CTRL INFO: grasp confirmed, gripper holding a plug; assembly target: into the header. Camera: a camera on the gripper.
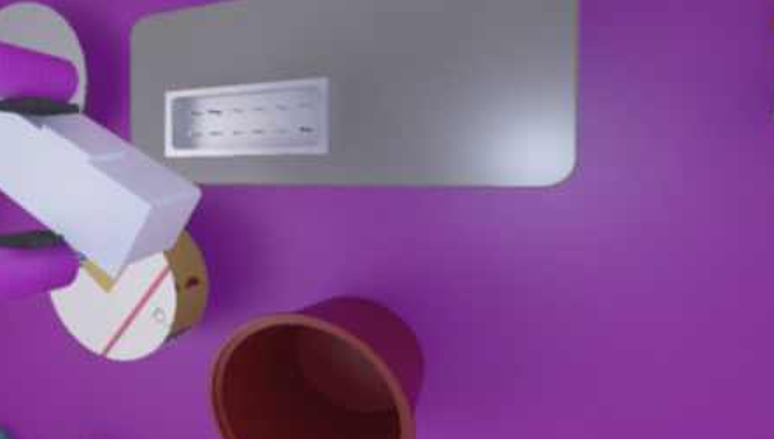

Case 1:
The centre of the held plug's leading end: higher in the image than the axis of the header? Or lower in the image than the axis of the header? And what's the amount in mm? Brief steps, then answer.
Leading end at (111, 171), header at (239, 120)
Gap along the axis ≈ 48.6 mm
Pushed straight in, it lands at (207, 168)
Its miss has a component of 49.7 px down in the image
Scale that way ≈ 3.74 px/mm
Offset = 49.7 / 3.74 = 13.3 mm
So: lower, 13.3 mm
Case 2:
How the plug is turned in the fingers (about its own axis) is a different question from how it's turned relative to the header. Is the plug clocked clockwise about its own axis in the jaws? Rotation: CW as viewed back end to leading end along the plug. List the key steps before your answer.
Across its leading end, its midline runs from (97, 199) to (125, 141)
Square in the fingers, that would run from (112, 205) to (109, 136)
So it's rolled about 31° clockwise
So: yes
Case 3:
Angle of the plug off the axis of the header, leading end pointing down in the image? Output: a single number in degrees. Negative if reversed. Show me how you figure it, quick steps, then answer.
Leading end at (111, 171)
20 mm back along its center line: (55, 179)
If it were straight, that would be at (53, 172)
The difference has a component of 6.9 px down in the image
At about 5.33 px/mm, that's 6.9 / 5.33 = 1.3 mm
Its back end leans asin(1.3 / 20) = 4° that way, so its leading end points up in the image
So: -4
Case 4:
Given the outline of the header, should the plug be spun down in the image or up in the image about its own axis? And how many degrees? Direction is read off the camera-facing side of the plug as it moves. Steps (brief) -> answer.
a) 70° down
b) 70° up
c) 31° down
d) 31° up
Across its leading end, its midline runs from (97, 199) to (125, 141)
Matched to the header, that would run from (113, 205) to (109, 136)
So it's rolled about 31° down in the image
So: d
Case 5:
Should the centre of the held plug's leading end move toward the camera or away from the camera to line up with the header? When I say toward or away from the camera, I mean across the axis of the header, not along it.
toward
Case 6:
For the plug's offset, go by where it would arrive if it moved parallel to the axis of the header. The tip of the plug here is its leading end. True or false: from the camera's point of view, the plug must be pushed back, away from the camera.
False
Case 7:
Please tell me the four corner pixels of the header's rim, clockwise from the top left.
(170, 97), (319, 84), (320, 146), (171, 150)
